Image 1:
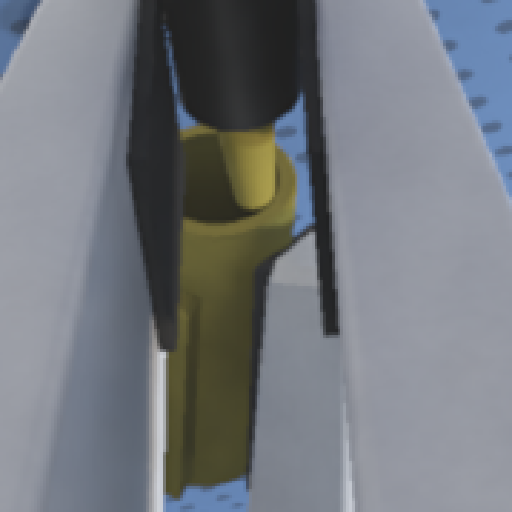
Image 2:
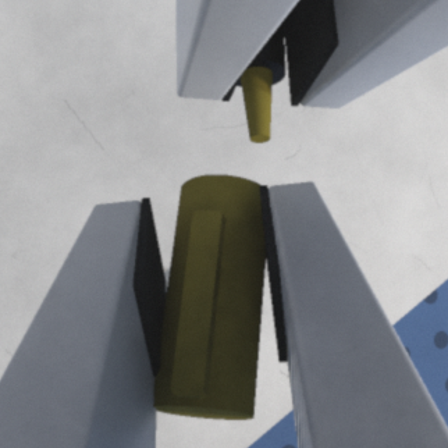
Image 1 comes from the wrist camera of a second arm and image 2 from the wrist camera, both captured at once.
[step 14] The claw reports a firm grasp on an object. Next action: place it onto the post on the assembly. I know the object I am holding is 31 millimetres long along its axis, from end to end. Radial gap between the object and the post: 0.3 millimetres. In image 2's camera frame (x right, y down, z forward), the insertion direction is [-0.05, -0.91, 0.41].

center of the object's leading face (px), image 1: [215, 177]
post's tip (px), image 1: [254, 193]
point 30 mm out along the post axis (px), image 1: [284, 444]
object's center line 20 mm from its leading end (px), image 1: [207, 345]
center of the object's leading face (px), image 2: [226, 191]
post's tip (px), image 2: [260, 139]
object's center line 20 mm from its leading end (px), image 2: [211, 329]
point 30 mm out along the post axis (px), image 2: [272, 358]
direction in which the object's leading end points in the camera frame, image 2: [0.08, -0.89, 0.45]
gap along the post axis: 0.5 cm
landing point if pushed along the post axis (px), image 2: [224, 157]
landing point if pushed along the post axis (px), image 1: [209, 127]
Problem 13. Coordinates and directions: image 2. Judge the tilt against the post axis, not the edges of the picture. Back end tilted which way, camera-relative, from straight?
Toward the camera.
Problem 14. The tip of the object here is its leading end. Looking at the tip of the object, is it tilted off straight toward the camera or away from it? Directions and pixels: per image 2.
Away
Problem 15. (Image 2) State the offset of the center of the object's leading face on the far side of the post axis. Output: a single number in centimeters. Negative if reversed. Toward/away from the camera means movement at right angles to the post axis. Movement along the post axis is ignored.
0.6
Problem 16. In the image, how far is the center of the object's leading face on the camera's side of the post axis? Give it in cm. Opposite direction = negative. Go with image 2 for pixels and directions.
-0.6
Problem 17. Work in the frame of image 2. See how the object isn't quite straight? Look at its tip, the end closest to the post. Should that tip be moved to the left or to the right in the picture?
Left
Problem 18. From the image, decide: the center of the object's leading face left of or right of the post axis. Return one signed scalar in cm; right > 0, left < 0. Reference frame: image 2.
-0.5
